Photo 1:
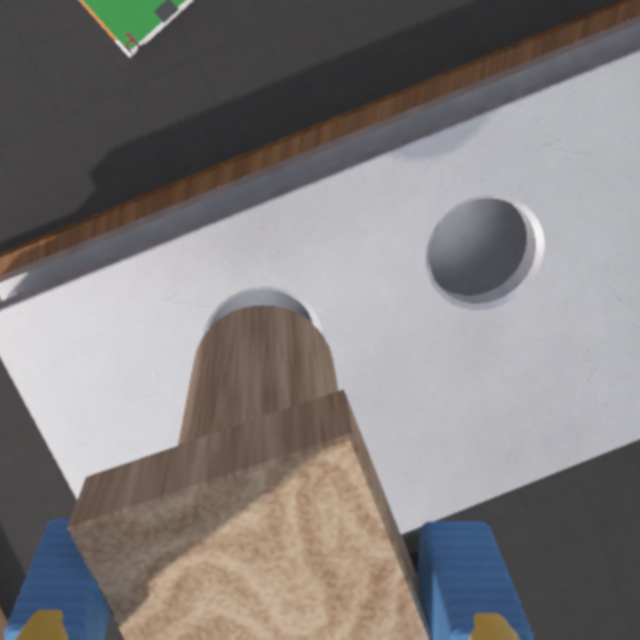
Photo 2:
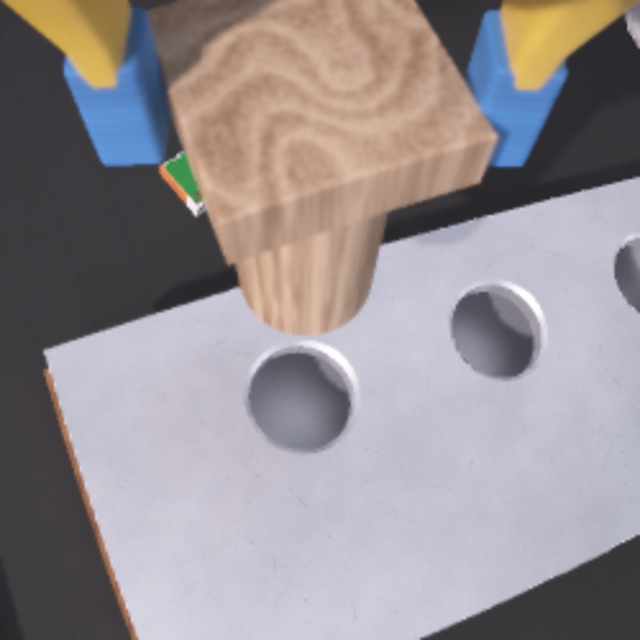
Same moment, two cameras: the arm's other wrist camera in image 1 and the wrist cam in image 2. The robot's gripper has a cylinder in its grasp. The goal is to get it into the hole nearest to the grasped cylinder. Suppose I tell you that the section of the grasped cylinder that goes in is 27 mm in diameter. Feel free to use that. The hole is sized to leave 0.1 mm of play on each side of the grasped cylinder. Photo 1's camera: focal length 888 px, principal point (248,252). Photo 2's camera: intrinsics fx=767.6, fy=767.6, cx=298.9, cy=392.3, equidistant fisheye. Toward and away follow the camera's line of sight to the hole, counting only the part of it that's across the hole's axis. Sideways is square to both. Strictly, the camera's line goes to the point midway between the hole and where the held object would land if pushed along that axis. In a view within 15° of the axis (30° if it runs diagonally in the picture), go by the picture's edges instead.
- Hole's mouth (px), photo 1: (262,343)
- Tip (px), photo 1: (263,371)
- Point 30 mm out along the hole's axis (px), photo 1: (280,400)
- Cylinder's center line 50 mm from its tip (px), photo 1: (262,526)
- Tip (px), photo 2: (305,272)
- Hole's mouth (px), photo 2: (302,395)
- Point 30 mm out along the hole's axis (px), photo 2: (321,362)
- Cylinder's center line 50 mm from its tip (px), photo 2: (308,133)
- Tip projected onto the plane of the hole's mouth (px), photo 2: (281,341)
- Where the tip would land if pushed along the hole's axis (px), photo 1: (239,289)
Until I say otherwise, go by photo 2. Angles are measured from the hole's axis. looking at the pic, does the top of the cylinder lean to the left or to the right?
left
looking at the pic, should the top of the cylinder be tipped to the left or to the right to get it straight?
right
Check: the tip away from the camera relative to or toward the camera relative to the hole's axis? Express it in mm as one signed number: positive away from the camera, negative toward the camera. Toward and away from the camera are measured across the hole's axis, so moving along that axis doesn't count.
11
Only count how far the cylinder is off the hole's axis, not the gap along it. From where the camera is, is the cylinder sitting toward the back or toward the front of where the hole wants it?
back
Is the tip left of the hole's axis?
Yes
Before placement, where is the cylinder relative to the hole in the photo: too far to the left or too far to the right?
It's too far to the left.
